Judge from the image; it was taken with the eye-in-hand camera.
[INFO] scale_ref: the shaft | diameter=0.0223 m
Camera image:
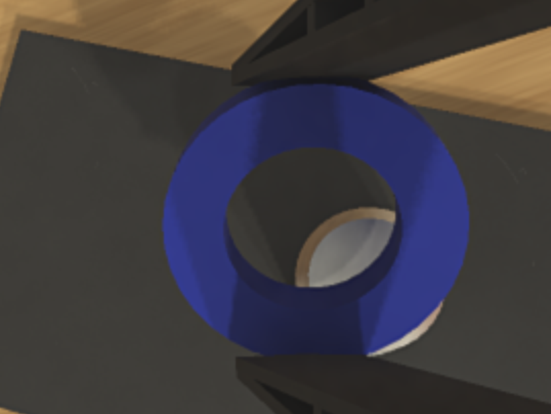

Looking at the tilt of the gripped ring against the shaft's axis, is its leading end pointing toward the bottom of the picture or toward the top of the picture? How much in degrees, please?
30° up
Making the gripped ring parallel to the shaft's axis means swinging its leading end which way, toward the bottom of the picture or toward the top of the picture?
down
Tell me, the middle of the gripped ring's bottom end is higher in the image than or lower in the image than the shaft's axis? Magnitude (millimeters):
7 mm higher
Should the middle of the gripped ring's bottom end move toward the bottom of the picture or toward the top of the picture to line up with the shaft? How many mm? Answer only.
7 mm down
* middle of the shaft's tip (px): (370, 277)
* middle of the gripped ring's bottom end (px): (309, 211)
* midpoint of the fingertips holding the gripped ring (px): (292, 220)
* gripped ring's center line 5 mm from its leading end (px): (310, 224)
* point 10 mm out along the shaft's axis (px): (375, 269)
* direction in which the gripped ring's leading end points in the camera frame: [0.18, -0.35, 0.92]
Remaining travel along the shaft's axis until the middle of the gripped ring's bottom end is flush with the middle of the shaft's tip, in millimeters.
Hard to tell when looking along the axis: roughly 5 to 21 mm. A side view would settle it.
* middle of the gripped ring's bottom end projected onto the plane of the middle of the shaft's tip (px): (308, 231)
